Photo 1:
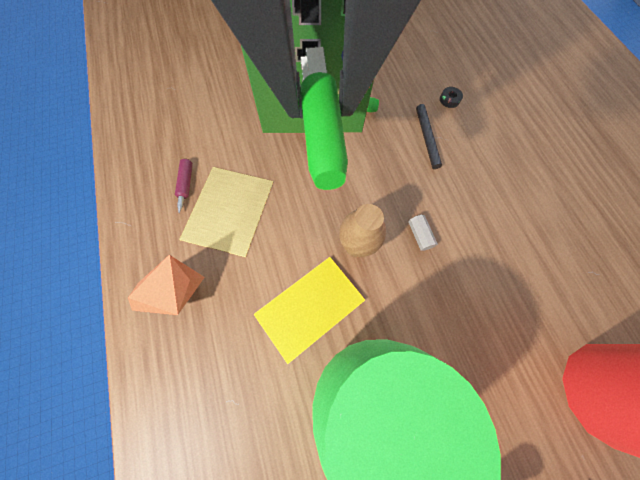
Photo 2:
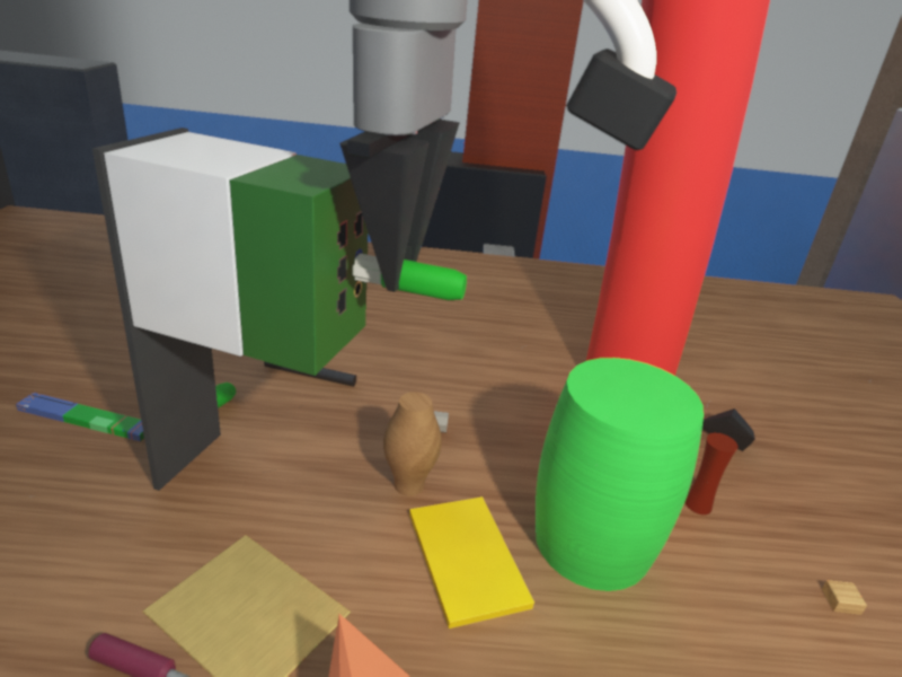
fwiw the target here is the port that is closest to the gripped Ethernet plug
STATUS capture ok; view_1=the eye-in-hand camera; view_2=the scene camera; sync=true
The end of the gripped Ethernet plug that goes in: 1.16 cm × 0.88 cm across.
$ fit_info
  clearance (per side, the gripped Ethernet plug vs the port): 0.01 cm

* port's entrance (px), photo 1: (310, 54)
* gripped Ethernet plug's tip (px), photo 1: (315, 61)
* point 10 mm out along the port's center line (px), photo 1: (310, 72)
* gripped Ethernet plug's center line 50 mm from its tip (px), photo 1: (328, 165)
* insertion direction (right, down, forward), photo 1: [-0.02, -0.94, 0.34]
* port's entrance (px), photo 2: (342, 269)
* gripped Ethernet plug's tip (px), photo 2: (357, 266)
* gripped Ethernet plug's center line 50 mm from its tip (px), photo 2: (452, 285)
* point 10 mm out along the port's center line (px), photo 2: (360, 273)
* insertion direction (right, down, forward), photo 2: [-0.94, -0.23, 0.24]
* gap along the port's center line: 7 mm
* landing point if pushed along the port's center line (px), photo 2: (344, 263)
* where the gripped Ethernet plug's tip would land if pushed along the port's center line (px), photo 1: (314, 48)

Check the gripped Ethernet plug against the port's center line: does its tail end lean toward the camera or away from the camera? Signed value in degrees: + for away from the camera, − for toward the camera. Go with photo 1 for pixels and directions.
0

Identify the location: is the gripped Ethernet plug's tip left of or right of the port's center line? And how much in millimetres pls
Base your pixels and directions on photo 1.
right, 2 mm

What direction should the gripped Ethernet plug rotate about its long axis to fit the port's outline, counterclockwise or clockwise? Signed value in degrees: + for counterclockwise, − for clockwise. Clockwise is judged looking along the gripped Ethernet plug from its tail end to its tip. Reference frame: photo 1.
-2

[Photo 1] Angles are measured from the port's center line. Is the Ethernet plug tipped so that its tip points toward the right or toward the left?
Its tip points toward the left.

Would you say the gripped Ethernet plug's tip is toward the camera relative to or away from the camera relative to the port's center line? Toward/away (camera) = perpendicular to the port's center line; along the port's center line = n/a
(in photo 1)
toward

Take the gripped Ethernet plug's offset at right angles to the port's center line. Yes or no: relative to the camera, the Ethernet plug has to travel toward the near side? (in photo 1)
No
